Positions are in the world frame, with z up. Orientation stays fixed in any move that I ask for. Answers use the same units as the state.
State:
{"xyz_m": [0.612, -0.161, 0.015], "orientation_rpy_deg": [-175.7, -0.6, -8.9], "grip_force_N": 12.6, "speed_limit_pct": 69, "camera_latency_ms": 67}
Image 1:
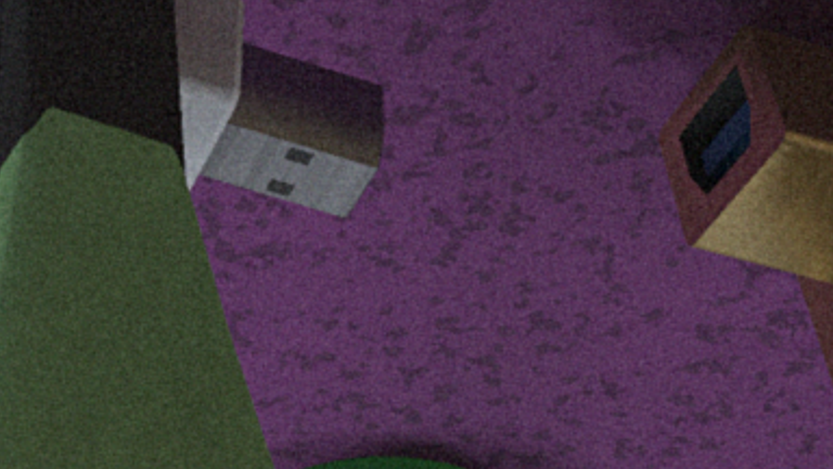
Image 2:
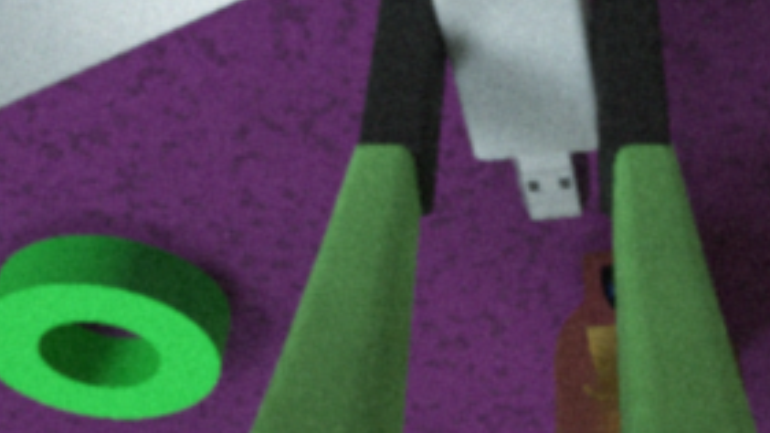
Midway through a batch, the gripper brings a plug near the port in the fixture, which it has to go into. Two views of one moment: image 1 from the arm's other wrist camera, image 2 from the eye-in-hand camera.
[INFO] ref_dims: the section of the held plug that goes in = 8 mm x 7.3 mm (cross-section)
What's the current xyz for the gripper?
[0.612, -0.161, 0.015]
